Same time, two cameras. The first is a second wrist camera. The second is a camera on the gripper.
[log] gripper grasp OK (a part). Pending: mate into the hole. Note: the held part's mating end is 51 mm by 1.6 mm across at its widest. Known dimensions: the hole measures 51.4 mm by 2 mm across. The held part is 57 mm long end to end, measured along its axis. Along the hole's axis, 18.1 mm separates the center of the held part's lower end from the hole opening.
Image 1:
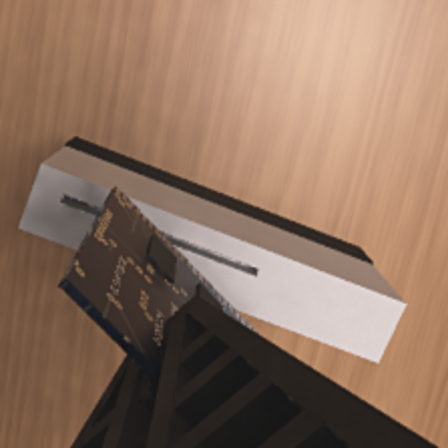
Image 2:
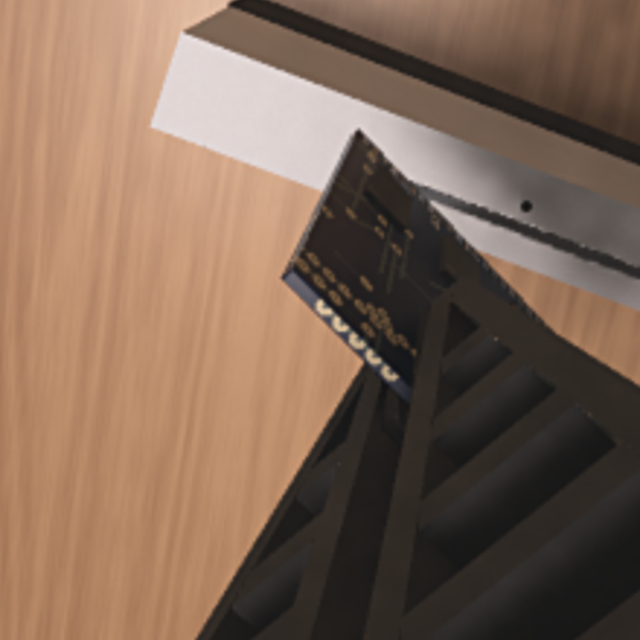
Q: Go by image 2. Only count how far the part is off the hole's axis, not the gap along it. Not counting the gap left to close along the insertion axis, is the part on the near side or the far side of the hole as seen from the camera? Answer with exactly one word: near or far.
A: near
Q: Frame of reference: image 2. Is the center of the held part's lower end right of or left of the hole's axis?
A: Left
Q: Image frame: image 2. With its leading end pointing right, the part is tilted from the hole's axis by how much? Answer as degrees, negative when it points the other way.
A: -1
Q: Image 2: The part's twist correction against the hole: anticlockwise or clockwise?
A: The twist correction is anticlockwise.
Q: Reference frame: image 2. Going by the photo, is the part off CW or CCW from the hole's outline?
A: It's off 26° CW.
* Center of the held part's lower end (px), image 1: [193, 270]
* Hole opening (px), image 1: [161, 236]
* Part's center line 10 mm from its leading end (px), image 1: [193, 287]
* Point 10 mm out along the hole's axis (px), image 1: [159, 247]
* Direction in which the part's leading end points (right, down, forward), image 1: [0.00, -0.22, 0.98]
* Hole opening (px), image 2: [516, 227]
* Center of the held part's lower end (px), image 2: [470, 250]
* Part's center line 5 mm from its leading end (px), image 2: [470, 262]
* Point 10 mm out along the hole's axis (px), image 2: [519, 249]
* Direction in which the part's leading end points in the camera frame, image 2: [0.00, -0.22, 0.98]
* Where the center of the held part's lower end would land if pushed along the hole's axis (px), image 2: [470, 211]
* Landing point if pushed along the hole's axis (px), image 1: [193, 247]
